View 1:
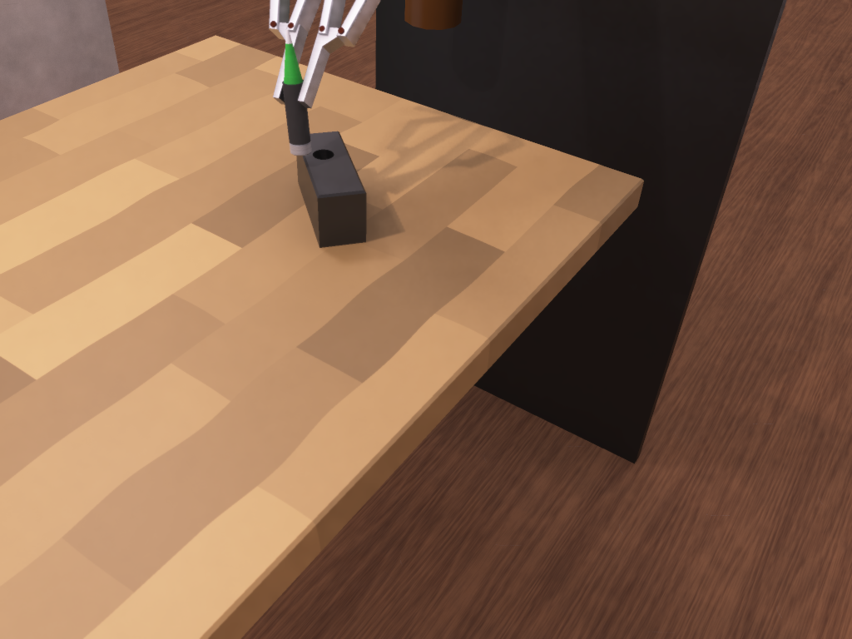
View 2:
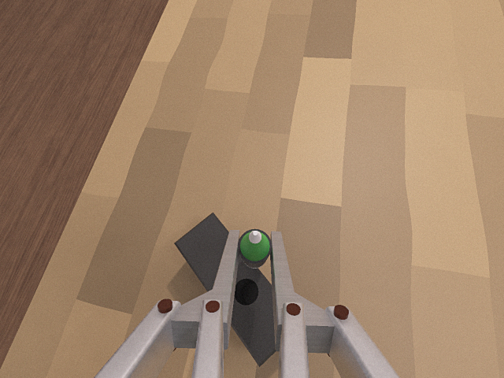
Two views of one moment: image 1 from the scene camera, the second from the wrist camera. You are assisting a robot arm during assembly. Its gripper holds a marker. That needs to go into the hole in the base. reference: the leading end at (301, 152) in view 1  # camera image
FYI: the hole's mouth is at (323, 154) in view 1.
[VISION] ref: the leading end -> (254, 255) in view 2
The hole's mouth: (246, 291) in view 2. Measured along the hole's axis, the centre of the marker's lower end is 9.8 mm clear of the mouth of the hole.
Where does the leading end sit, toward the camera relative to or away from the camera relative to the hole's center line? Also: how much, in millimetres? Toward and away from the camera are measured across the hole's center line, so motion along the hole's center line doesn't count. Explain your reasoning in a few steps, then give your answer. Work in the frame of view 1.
Leading end at (301, 152), hole at (323, 154)
Gap along the axis ≈ 9.8 mm
Pushed straight in, it lands at (301, 164)
Its miss has a component of 9.6 px toward the camera
Scale that way ≈ 0.66 px/mm
Offset = 9.6 / 0.66 = 14.5 mm
Answer: toward, 14.5 mm

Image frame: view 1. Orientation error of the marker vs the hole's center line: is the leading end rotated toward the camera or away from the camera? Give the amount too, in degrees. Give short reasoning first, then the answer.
Leading end at (301, 152)
50 mm back along its center line: (293, 84)
If it were straight, that would be at (297, 87)
The difference has a component of 3.7 px away from the camera
At about 0.61 px/mm, that's 3.7 / 0.61 = 6.1 mm
Its rear end leans asin(6.1 / 50) = 7° that way, so its leading end points toward the camera
Answer: toward, 7°

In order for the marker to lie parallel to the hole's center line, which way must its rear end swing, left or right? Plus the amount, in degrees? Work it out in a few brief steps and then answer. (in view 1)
Leading end at (301, 152)
50 mm back along its center line: (293, 84)
If it were straight, that would be at (297, 87)
The difference has a component of 4.0 px left
At about 1.46 px/mm, that's 4.0 / 1.46 = 2.7 mm
Its rear end leans asin(2.7 / 50) = 3° that way, so its leading end points right
Answer: right, 3°

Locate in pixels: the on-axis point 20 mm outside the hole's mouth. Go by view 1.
(322, 130)

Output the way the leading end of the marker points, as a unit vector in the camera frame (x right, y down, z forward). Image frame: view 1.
[0.02, 0.84, 0.55]

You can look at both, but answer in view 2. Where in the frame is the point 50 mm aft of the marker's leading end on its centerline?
(254, 246)

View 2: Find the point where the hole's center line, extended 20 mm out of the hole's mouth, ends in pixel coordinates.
(241, 290)

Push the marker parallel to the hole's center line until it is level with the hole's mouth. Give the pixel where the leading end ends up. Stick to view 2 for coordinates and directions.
(256, 258)

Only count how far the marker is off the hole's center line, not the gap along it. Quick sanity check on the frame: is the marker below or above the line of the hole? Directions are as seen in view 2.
Above

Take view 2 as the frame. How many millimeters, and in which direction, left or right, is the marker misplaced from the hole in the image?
6.5 mm, right

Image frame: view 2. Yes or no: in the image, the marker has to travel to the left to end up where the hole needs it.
Yes
